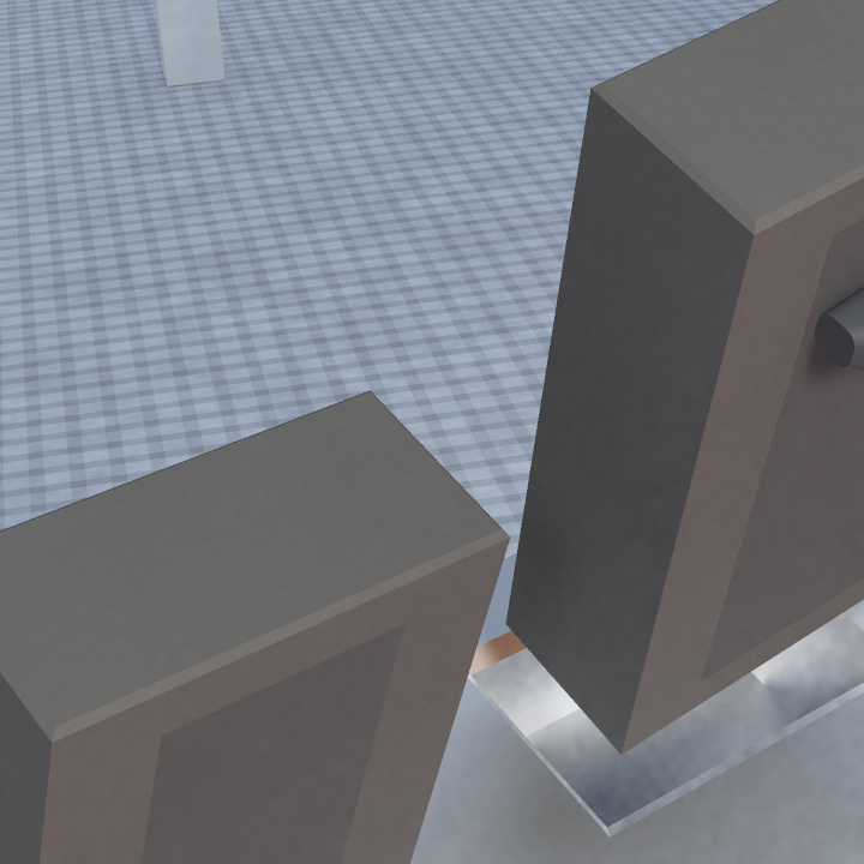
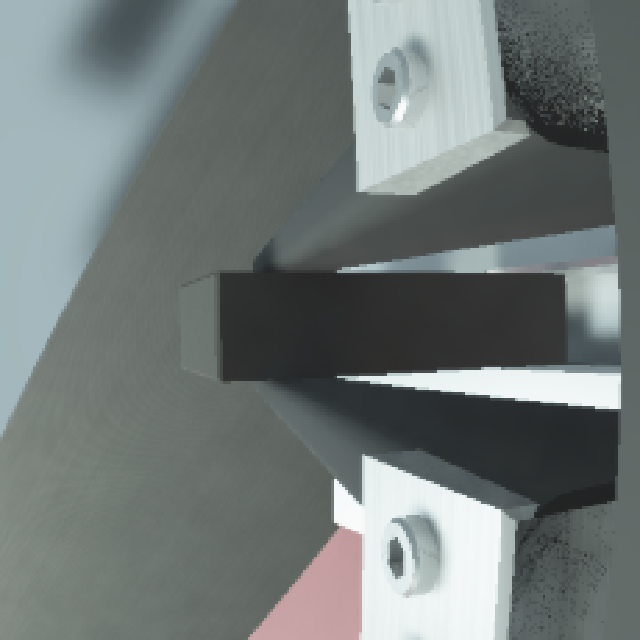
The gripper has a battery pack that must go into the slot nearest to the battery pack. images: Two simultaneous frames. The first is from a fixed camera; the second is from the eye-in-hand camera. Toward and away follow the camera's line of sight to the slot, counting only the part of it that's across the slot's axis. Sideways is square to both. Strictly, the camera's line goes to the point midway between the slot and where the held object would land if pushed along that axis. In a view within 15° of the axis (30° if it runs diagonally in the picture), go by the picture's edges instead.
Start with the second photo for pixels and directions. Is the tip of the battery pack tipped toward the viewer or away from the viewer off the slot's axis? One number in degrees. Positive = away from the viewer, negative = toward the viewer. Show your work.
If it were straight, the battery pack would be seen about 44° from end-on
It's seen about 54° from end-on
Its rear end leans 54 - 44 = 10° away from the viewer, so its tip points toward the viewer
So: -10
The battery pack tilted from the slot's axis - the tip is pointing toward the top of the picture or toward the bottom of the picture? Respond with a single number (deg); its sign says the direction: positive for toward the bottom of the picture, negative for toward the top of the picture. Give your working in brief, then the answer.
Tip at (512, 320)
50 mm back along its center line: (277, 325)
If it were straight, that would be at (297, 315)
The difference has a component of 10.4 px toward the bottom of the picture
At about 5.89 px/mm, that's 10.4 / 5.89 = 1.8 mm
Its rear end leans asin(1.8 / 50) = 2° that way, so its tip points toward the top of the picture
So: -2
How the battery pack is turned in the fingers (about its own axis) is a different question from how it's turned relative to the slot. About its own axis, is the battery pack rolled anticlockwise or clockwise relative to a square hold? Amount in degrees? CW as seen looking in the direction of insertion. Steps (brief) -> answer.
Across its tip, its midline runs from (511, 282) to (513, 357)
Square in the fingers, that would run from (511, 282) to (513, 357)
So it's rolled about 0°
So: 0°
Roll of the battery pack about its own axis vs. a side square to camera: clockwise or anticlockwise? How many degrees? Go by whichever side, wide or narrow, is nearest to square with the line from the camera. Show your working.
Across its tip, its midline runs from (511, 282) to (513, 357)
Square to the camera, that would run from (511, 282) to (513, 357)
So it's rolled about 0°
So: 0°
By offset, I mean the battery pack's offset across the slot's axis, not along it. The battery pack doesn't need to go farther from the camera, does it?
No, it doesn't.
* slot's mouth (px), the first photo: (694, 658)
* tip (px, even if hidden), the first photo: (713, 598)
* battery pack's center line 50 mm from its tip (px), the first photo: (825, 208)
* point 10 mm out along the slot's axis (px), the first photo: (723, 589)
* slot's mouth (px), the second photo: (554, 317)
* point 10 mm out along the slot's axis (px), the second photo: (522, 316)
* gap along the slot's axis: 10.6 mm
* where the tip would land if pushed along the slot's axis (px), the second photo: (546, 320)
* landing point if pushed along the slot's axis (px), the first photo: (682, 672)
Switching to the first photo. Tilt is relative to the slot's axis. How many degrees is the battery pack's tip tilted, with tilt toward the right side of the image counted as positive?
4°
